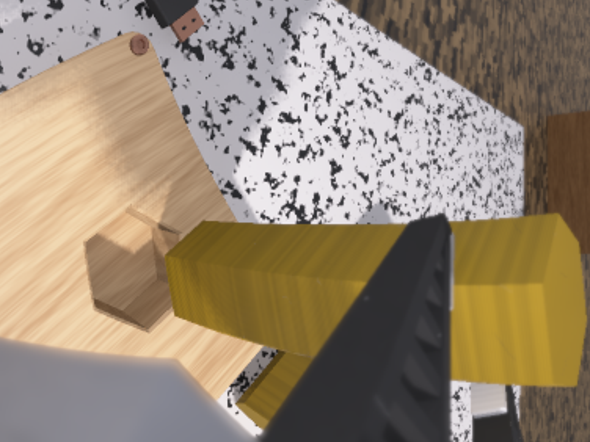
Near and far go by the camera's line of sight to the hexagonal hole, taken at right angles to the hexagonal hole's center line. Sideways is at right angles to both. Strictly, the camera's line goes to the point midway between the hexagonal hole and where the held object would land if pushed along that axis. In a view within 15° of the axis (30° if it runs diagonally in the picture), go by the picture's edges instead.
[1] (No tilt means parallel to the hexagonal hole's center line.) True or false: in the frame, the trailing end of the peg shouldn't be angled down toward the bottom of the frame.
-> False
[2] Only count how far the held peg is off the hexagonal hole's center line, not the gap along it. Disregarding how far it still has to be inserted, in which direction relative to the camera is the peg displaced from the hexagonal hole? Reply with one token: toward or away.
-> away
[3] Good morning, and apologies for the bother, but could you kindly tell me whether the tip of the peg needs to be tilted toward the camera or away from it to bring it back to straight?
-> Away
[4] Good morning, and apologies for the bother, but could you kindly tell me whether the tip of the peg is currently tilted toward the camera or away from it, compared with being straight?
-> Toward
